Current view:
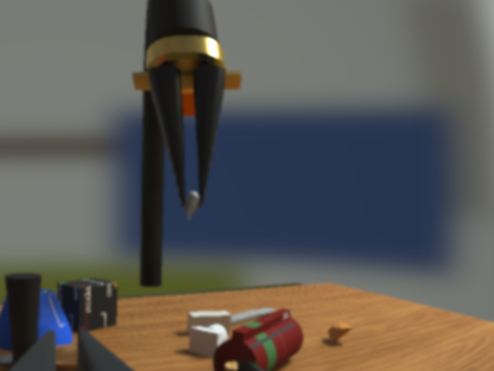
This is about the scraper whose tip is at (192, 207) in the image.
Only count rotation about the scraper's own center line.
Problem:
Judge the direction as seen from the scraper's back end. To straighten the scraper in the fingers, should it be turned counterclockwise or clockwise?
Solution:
Clockwise
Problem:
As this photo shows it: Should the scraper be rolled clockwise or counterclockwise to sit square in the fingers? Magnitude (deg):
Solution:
16 degrees counterclockwise
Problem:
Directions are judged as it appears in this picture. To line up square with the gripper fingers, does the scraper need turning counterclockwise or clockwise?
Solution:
Counterclockwise
